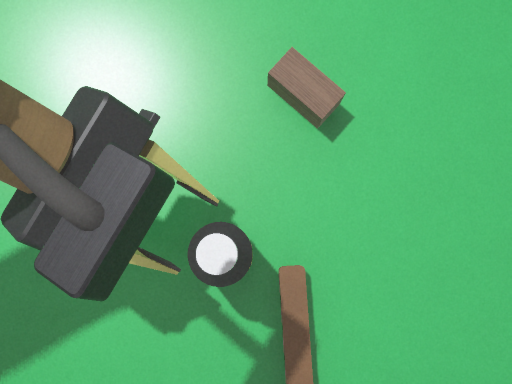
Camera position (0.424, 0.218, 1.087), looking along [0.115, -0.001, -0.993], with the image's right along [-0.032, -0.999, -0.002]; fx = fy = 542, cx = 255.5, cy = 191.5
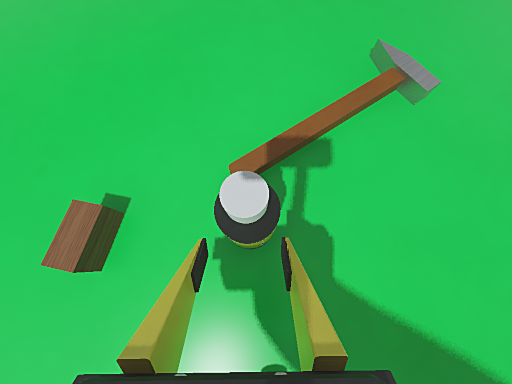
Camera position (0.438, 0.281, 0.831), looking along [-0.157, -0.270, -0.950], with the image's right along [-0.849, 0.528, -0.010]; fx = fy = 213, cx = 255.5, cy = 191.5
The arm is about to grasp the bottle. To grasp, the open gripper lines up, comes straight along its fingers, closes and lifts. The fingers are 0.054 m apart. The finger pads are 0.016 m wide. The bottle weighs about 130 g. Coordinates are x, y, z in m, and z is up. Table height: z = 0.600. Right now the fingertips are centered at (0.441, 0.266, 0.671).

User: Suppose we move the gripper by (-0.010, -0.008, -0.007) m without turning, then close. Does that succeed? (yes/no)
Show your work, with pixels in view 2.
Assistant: Open fingertips: (216, 230) and (285, 229)
Their height above the table: 0.064 m
Way in: clear.
The fingers overlap it by 0.021 m from their tips.
Width at the pads: 0.044 m
Once gripped, the pads press on it about 20° from head-on.
Weight: about 130 g
Center of mass: (249, 217)
The pads can hold that.
Answer: yes

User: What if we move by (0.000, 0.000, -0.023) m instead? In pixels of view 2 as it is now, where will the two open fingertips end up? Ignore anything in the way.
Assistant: (213, 248) and (278, 247)

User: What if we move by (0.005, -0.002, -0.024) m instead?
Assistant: (207, 249) and (271, 248)

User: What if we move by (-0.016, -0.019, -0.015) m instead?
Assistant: (217, 217) and (282, 216)

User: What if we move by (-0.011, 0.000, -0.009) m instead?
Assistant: (222, 239) and (291, 238)
